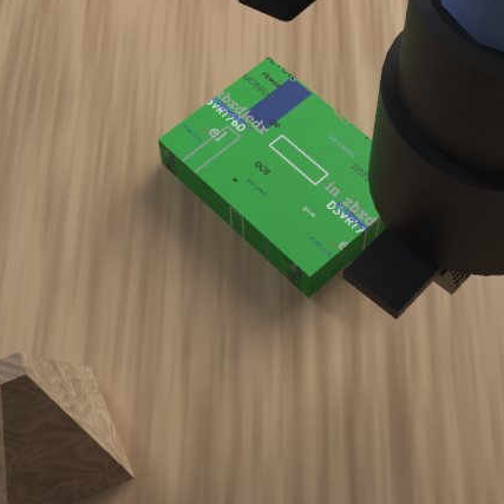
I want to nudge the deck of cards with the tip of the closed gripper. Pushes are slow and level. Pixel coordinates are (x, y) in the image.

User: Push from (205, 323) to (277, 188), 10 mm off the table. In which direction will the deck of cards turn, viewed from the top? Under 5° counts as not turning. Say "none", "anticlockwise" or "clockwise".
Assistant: none

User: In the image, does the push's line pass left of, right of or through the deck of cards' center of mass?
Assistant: Through it

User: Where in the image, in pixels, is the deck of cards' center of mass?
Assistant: (287, 171)
